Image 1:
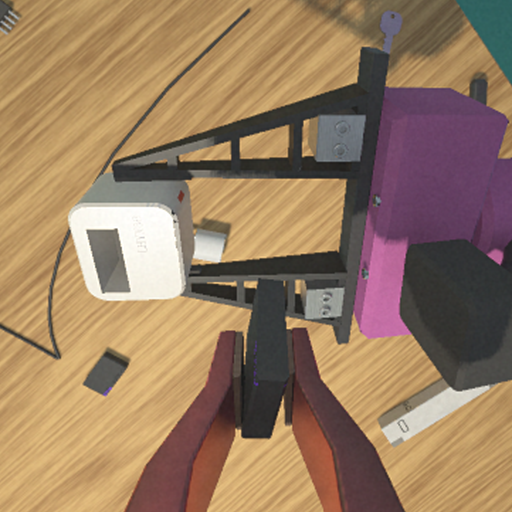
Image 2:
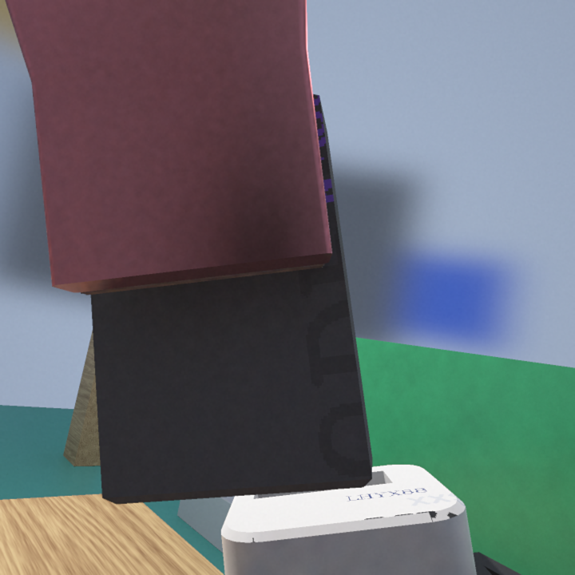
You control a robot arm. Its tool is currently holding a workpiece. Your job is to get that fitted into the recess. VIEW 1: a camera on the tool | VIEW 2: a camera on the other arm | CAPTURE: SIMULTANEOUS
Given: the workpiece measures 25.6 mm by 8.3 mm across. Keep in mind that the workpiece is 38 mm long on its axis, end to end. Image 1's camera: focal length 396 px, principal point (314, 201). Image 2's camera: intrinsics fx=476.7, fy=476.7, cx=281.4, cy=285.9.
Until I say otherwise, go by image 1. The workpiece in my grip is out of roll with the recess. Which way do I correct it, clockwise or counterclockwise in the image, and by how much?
Counterclockwise, by 10°.
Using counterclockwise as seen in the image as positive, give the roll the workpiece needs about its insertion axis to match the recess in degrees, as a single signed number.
10
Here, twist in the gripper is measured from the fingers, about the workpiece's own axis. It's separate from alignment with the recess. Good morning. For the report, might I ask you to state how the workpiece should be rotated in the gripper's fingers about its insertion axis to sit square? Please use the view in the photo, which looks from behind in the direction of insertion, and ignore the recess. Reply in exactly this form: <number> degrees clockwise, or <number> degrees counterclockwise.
10 degrees counterclockwise
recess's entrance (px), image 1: (109, 262)
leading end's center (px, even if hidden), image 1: (264, 306)
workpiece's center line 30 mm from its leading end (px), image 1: (264, 384)
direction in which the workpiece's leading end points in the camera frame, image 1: [-0.11, -0.48, 0.87]
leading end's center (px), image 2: (243, 486)
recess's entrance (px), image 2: (321, 484)
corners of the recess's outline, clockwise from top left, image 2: (256, 485), (383, 470), (393, 482), (253, 499)
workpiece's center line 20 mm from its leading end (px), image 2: (223, 287)
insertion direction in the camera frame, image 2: [0.11, 0.98, -0.14]
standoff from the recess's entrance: 14.4 mm
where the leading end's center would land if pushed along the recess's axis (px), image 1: (264, 279)
